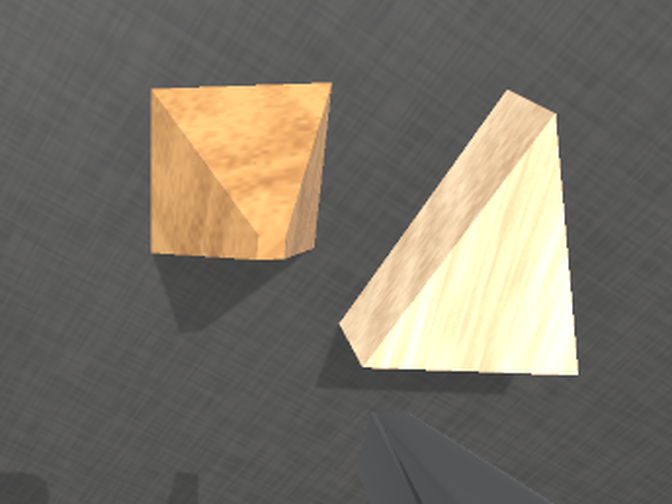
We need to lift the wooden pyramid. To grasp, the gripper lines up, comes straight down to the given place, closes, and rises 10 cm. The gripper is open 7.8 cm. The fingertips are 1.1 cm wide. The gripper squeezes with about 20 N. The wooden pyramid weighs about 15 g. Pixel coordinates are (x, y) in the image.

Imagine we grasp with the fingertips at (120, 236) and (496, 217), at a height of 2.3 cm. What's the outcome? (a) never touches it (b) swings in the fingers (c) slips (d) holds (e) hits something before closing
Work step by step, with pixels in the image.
Way in: clear.
The fingers overlap it by 1.9 cm from their tips.
Width at the pads: 1.9 cm
Once gripped, the pads press on it about 20° from head-on.
Weight: about 15 g
Center of mass: (245, 190), 0.5 cm horizontally from the middle of where it's gripped
The pads can hold that.
Answer: d
